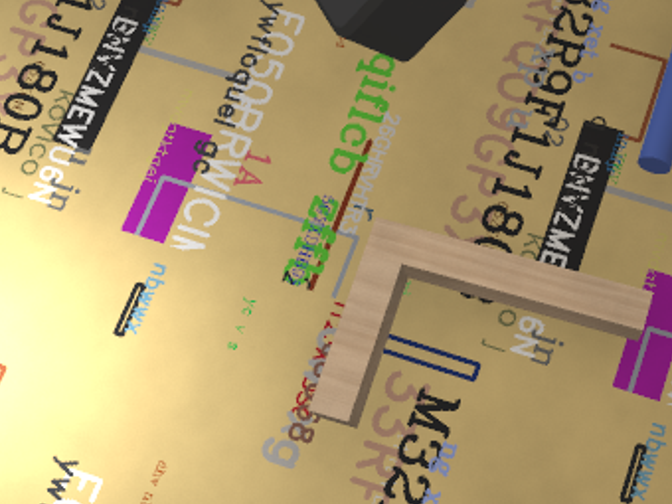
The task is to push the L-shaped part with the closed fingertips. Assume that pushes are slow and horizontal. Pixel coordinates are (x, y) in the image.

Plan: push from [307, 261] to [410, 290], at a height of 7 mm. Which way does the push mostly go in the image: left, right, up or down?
right

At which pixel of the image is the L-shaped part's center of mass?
[454, 301]

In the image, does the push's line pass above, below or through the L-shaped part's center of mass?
Through it

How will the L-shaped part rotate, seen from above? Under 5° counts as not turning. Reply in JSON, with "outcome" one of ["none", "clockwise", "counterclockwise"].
{"outcome": "none"}
